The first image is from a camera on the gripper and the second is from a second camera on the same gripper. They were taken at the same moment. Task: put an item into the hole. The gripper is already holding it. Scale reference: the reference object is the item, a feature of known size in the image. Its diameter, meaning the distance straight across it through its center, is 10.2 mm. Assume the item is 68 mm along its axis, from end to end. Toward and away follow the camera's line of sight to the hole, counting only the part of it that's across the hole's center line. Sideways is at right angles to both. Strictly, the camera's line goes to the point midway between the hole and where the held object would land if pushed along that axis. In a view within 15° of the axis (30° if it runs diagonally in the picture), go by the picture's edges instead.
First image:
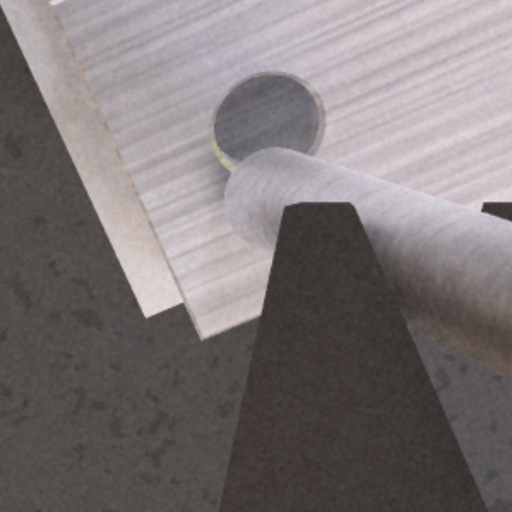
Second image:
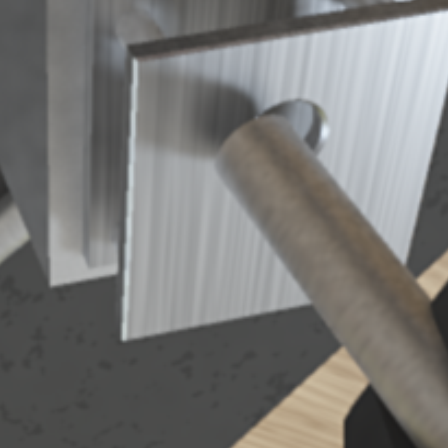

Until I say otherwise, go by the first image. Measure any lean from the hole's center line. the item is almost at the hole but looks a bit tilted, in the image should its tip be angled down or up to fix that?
its tip should be angled up.
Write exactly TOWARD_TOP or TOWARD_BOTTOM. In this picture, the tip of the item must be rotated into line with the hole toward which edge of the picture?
TOWARD_TOP
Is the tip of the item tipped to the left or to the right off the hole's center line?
left
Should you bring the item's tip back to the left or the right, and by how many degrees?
The right, 5°
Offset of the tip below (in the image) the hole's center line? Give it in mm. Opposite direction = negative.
6
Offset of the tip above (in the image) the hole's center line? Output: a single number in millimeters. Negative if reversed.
-6
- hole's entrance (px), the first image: [267, 126]
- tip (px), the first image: [273, 198]
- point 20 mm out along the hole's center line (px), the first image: [319, 201]
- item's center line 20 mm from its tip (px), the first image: [351, 231]
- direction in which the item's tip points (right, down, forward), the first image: [-0.09, -0.15, 0.98]
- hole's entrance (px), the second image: [284, 140]
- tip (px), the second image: [252, 148]
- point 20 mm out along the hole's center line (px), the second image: [355, 239]
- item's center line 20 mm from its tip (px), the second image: [345, 268]
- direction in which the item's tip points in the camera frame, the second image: [-0.40, -0.74, 0.54]
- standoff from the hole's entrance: 4 mm
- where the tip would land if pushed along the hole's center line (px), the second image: [241, 131]
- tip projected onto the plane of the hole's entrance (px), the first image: [265, 185]
